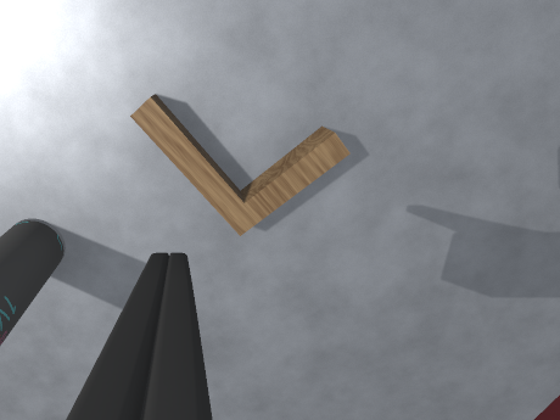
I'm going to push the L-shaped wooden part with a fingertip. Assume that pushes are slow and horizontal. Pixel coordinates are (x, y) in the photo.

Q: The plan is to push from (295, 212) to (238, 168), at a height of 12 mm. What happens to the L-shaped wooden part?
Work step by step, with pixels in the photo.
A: In the photo, it goes mostly left.
The center of mass is at (235, 169).
The push's line passes through the center of mass.
Pushing left, through the center of mass, slides it with almost no turn.
Answer: It slides along with almost no turn.
